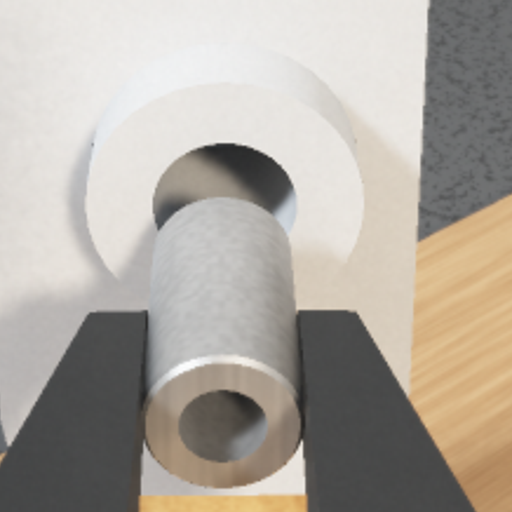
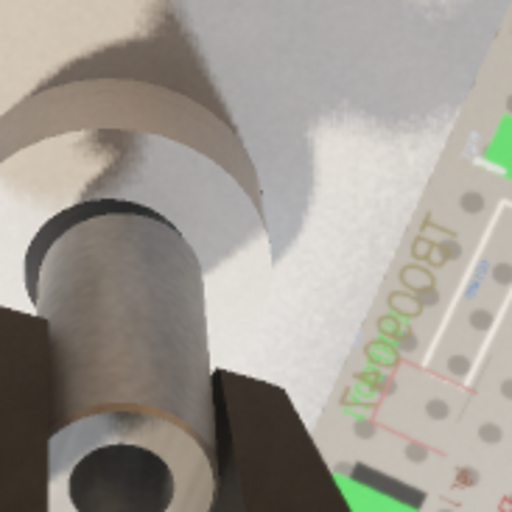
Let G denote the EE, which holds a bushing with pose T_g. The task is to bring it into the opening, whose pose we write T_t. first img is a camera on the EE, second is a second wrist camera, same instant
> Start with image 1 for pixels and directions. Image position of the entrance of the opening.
[224, 206]

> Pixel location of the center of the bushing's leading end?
[222, 257]

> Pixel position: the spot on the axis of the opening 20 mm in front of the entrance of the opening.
[225, 339]

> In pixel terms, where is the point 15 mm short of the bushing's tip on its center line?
[222, 362]

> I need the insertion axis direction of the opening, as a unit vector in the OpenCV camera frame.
[-0.01, -0.36, 0.93]

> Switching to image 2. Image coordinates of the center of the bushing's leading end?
[120, 284]

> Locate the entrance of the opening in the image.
[108, 272]

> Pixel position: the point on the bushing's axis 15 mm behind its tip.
[121, 410]

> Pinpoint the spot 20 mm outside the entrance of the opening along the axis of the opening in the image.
[106, 437]

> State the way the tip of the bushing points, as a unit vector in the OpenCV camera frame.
[-0.01, -0.36, 0.93]

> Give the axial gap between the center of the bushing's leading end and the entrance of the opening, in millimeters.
4.8

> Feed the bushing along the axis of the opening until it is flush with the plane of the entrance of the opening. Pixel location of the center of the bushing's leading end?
[120, 249]

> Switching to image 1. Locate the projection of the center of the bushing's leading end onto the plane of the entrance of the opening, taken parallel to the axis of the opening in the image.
[222, 228]

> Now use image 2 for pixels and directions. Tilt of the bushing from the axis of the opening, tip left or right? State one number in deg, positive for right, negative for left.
0

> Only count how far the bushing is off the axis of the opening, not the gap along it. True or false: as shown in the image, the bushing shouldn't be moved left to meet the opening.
False

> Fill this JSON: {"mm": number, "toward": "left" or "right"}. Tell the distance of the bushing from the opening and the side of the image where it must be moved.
{"mm": 1.0, "toward": "left"}

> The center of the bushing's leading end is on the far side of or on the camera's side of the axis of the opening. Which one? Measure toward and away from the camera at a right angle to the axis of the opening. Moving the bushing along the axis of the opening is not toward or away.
Camera's side

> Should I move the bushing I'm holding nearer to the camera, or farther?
I should move it farther.

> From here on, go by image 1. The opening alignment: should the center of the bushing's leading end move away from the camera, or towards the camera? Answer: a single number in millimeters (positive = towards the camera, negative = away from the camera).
+2.3

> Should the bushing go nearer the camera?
Yes
